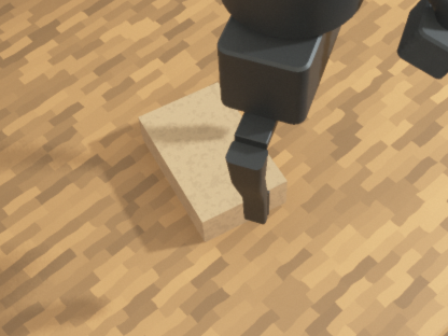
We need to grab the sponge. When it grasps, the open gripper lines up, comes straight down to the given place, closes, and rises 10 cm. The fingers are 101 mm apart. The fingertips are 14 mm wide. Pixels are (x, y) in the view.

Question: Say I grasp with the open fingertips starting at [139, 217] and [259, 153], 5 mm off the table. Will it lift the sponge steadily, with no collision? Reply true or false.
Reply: true
